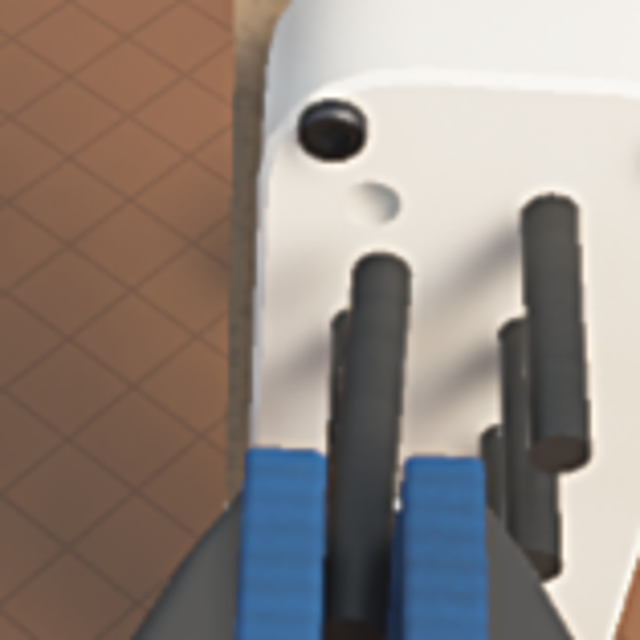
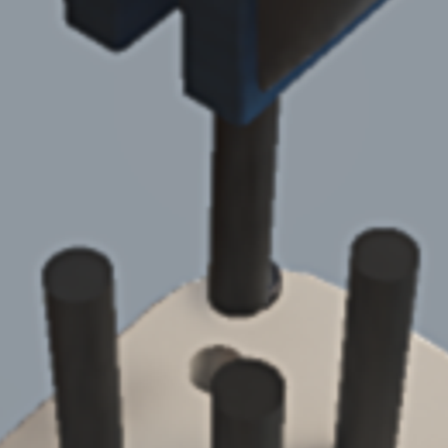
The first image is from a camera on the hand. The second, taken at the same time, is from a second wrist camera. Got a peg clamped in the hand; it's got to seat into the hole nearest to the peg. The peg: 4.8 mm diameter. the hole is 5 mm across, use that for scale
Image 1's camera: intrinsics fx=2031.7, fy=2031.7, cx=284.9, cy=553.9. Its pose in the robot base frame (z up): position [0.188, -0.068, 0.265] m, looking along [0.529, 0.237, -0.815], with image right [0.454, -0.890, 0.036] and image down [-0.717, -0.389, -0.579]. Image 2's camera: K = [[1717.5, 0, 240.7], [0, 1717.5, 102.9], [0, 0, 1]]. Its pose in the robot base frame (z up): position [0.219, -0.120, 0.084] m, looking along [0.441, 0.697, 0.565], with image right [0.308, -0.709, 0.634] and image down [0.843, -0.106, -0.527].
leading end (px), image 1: (381, 274)
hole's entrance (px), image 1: (370, 204)
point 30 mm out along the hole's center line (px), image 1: (361, 504)
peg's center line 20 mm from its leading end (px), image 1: (365, 462)
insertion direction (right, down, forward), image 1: [0.05, -0.81, 0.58]
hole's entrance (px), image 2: (217, 369)
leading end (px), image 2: (237, 297)
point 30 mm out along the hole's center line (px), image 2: (219, 96)
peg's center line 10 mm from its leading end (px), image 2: (242, 198)
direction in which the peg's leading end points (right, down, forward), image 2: [-0.03, 0.79, 0.61]
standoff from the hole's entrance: 8.6 mm
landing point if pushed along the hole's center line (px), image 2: (236, 367)
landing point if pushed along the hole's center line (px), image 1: (383, 194)

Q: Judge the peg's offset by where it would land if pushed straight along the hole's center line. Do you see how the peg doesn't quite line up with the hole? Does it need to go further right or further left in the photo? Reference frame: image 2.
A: It needs to go further left.

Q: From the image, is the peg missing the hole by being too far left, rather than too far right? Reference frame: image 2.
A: No

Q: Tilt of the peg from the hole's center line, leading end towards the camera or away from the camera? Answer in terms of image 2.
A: towards

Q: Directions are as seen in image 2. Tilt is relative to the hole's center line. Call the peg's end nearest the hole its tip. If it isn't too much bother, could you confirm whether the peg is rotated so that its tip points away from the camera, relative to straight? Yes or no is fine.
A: No

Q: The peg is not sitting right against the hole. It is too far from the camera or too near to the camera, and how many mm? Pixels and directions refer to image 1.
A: Too near to the camera, by 1.1 mm.

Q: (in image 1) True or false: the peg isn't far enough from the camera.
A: True
